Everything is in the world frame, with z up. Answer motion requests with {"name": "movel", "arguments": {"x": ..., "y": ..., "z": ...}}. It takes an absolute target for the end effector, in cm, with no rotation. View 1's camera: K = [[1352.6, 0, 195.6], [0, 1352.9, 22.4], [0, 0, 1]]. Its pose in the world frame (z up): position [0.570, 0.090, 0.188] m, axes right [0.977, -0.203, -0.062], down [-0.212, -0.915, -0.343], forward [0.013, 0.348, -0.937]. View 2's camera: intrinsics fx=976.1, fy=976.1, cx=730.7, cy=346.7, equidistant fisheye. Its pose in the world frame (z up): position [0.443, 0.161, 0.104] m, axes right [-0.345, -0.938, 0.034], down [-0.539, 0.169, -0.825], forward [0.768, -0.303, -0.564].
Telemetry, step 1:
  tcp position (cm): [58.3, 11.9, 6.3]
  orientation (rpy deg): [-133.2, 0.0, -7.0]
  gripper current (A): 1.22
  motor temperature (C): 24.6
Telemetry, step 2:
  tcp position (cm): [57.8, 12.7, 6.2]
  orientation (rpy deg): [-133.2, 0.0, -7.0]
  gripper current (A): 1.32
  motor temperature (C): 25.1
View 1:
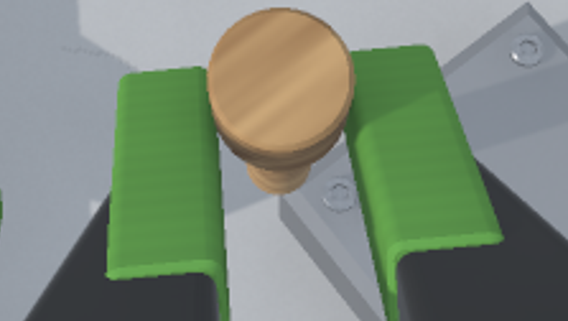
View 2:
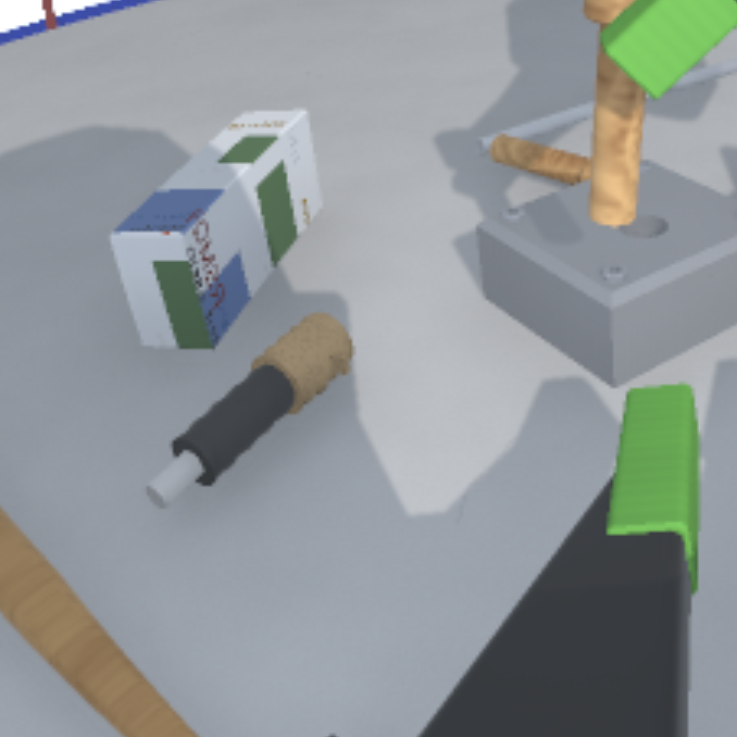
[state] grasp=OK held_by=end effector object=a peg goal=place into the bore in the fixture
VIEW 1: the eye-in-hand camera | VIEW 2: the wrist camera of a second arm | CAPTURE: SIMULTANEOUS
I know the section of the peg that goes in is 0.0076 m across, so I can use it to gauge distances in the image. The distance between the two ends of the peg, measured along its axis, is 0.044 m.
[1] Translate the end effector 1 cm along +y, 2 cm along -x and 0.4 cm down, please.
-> {"name": "movel", "arguments": {"x": 55.8, "y": 13.7, "z": 5.8}}
